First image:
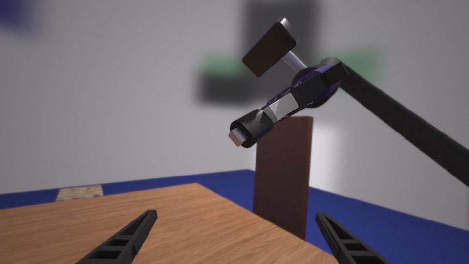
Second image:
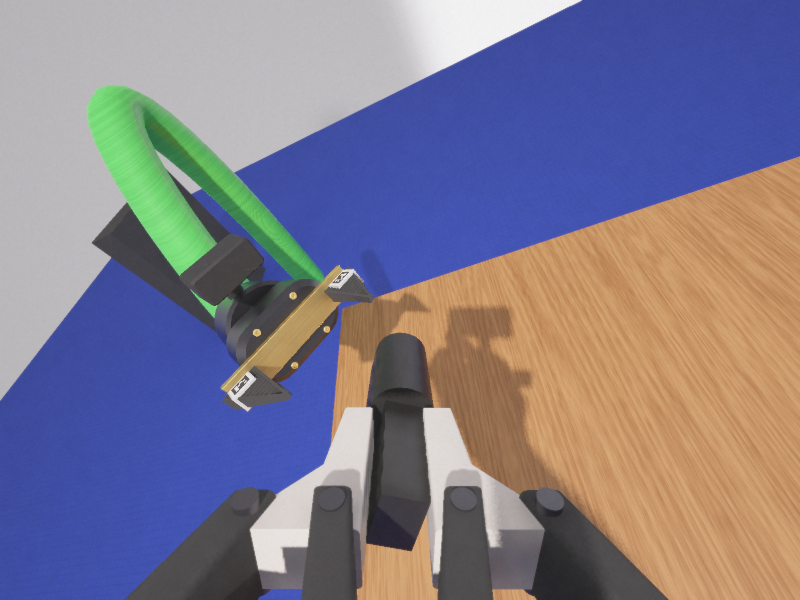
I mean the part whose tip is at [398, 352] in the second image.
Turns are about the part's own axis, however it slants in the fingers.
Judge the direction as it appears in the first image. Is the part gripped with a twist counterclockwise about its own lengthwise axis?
Yes
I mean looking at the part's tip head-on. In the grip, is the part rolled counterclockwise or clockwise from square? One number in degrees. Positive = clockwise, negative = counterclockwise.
-14.3
